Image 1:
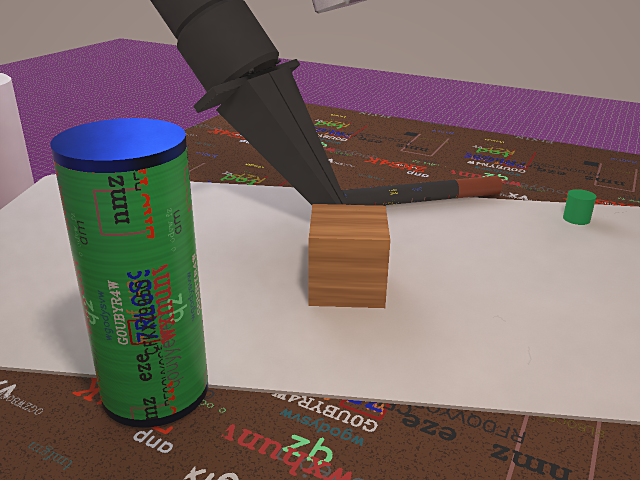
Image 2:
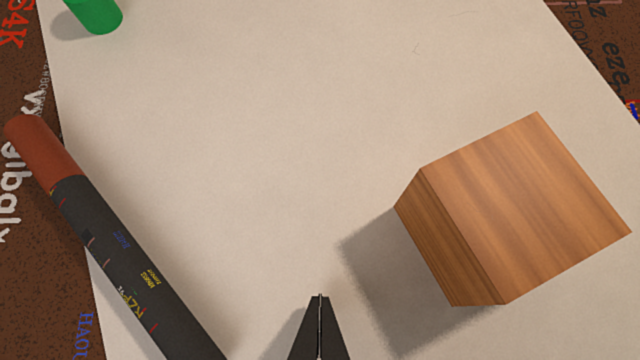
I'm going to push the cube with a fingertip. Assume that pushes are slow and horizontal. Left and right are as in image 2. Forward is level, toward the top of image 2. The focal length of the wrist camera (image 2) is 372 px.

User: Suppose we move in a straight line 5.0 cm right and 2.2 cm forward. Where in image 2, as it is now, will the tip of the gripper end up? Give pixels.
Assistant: [441, 250]

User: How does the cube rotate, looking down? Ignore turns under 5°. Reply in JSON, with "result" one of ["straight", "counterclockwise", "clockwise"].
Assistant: {"result": "straight"}
